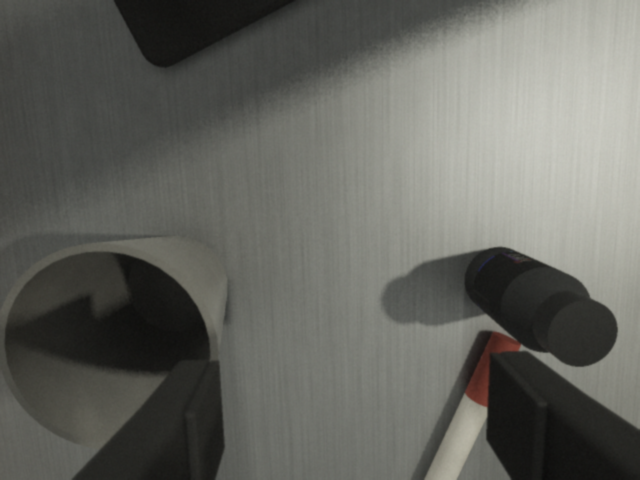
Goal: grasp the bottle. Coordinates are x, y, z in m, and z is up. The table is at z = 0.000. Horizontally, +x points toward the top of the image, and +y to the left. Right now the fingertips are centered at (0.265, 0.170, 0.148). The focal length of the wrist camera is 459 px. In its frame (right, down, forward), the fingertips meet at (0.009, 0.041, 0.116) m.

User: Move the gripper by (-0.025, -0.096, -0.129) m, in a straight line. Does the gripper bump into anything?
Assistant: Yes.
